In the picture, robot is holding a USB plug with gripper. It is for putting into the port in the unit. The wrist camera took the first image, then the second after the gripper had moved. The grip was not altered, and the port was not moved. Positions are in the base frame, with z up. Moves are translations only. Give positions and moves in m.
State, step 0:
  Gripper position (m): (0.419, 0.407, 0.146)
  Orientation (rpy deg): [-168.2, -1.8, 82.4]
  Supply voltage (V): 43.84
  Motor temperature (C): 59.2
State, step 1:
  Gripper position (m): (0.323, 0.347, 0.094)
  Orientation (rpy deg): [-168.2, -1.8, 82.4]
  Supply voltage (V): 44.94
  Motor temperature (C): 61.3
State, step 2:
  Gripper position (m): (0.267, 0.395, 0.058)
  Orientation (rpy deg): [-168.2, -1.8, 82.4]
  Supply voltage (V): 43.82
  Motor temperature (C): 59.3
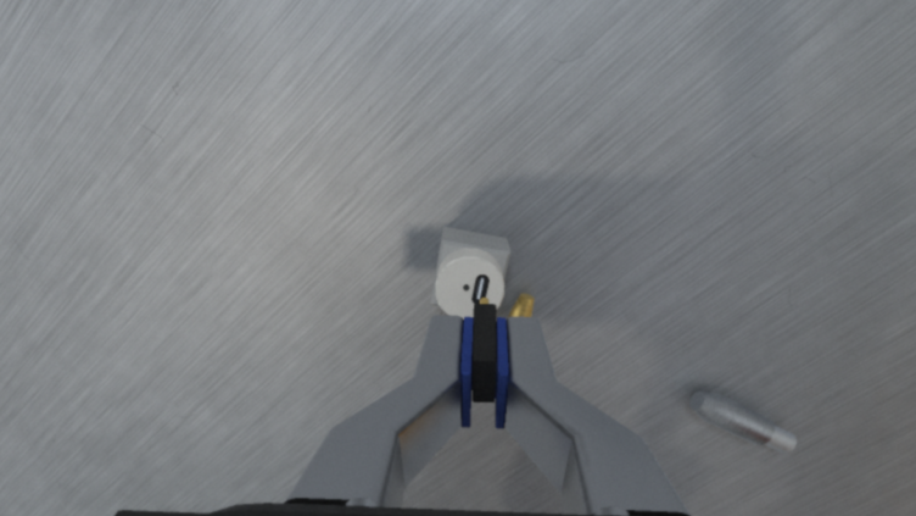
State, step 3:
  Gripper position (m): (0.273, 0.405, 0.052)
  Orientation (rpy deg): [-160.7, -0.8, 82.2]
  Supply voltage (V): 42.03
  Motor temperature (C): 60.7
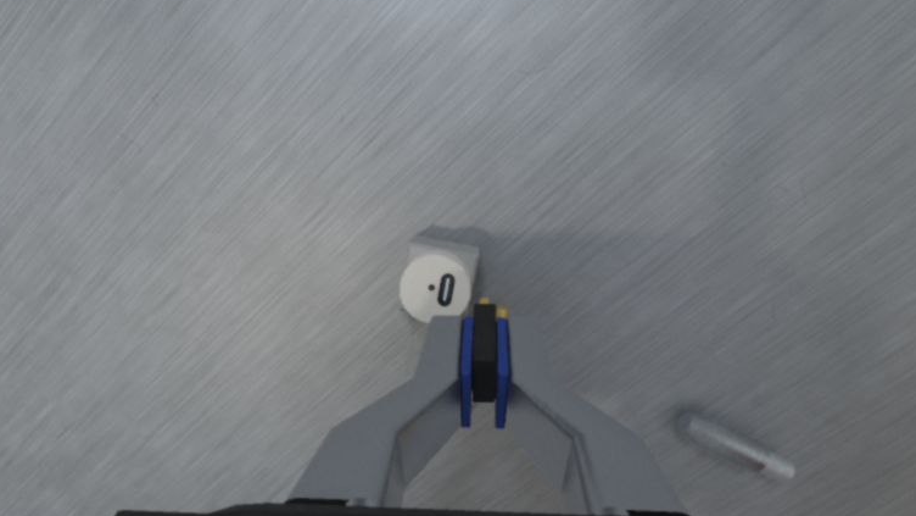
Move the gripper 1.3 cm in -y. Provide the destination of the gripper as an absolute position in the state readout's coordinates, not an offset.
(0.273, 0.392, 0.052)
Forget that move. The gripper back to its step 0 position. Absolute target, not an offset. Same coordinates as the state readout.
(0.419, 0.407, 0.146)
